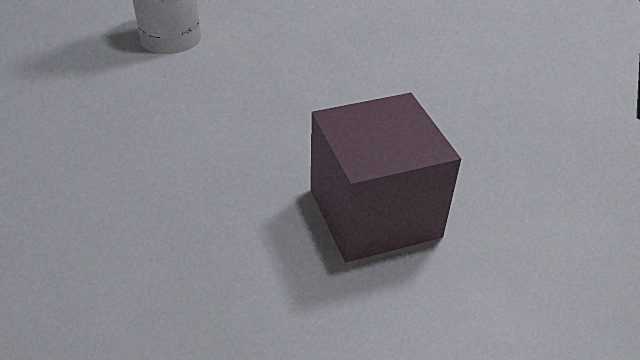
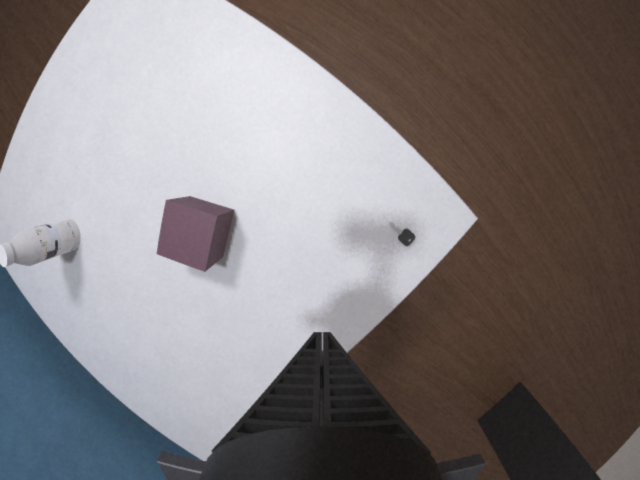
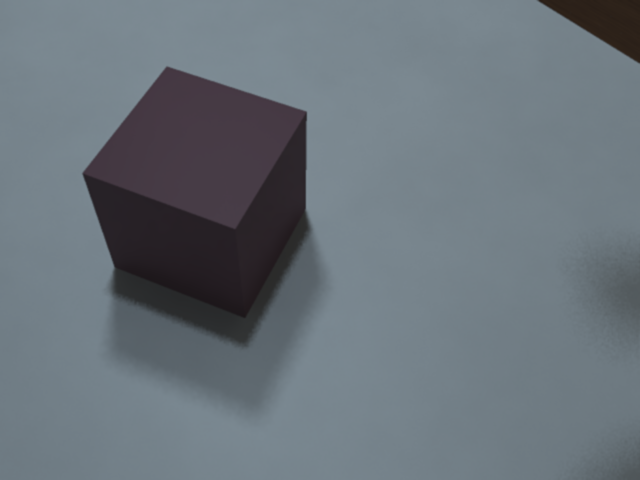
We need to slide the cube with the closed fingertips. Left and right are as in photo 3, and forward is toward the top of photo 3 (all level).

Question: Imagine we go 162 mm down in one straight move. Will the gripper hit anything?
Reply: No.
